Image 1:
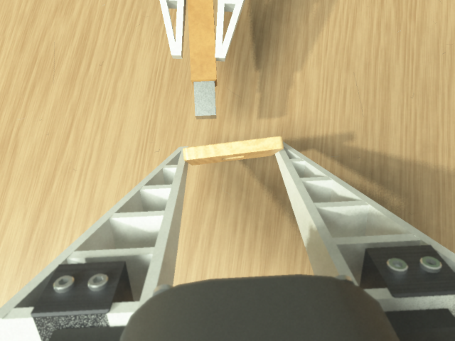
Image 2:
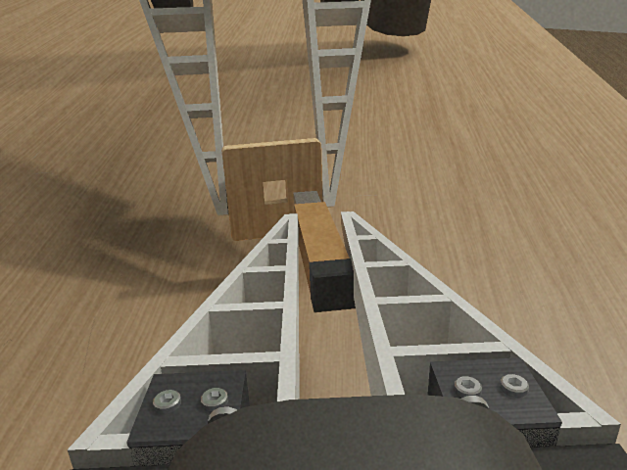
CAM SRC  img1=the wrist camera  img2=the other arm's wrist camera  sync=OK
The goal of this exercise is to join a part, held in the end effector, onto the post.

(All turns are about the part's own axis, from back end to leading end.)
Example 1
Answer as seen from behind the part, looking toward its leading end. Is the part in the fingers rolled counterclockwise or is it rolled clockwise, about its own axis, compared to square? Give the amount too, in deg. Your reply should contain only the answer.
Clockwise, 0.2°

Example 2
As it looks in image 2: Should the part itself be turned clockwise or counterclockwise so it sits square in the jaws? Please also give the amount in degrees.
Clockwise, 0.2°
